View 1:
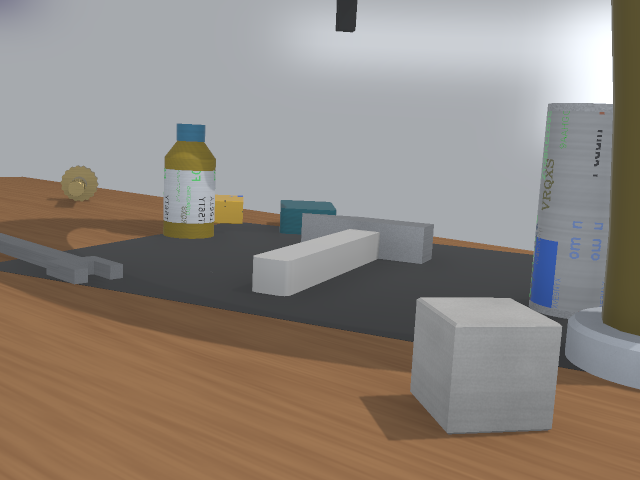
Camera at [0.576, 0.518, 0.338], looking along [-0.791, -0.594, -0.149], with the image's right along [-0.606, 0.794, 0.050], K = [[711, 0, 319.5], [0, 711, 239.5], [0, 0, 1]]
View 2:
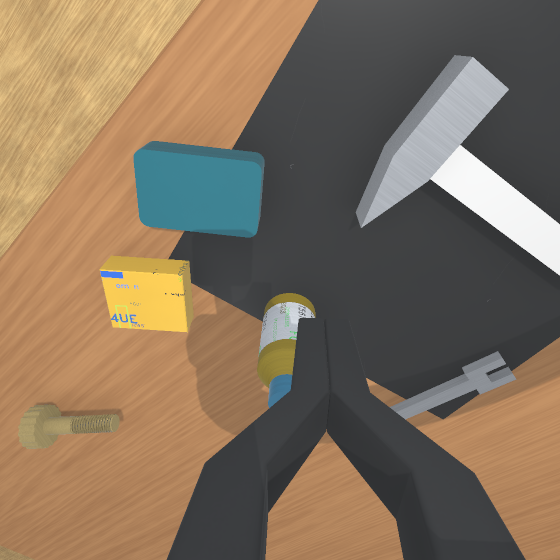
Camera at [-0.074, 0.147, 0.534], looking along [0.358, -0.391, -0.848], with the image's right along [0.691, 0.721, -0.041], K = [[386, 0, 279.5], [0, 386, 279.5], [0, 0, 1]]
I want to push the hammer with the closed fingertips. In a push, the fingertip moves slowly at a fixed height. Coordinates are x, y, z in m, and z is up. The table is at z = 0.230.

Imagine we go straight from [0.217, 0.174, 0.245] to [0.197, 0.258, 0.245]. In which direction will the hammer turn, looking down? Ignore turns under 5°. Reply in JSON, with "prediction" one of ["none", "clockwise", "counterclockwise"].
{"prediction": "counterclockwise"}
